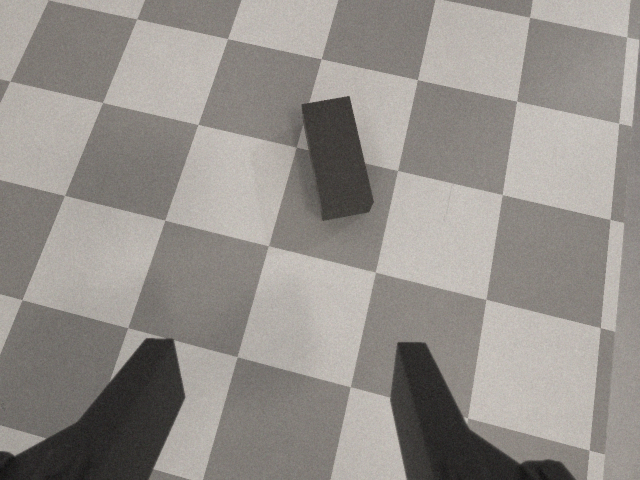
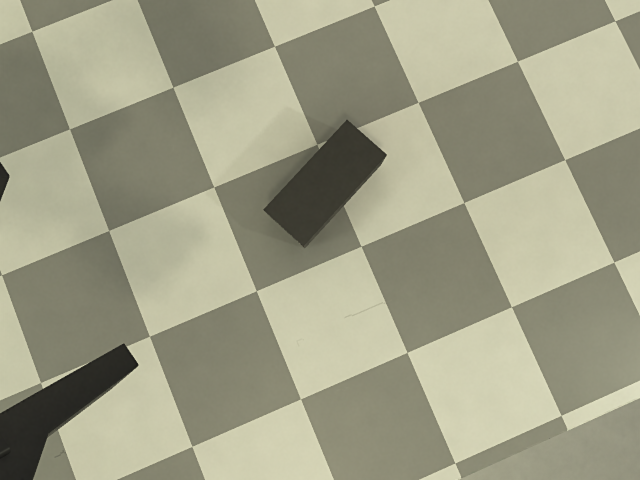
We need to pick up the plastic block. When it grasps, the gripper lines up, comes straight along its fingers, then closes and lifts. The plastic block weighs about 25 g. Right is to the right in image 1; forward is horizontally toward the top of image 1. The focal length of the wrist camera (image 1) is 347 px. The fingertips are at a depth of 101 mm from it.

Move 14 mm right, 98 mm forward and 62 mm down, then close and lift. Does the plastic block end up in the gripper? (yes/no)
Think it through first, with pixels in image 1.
Open fingertips: (269, 150) and (388, 151)
Their height above the table: 12 mm
Way in: clear.
The fingers overlap it by 15 mm from their tips.
Width at the pads: 28 mm
Once gripped, the pads press on it head-on.
Weight: about 25 g
Center of mass: (335, 159)
The pads can hold that.
Answer: yes
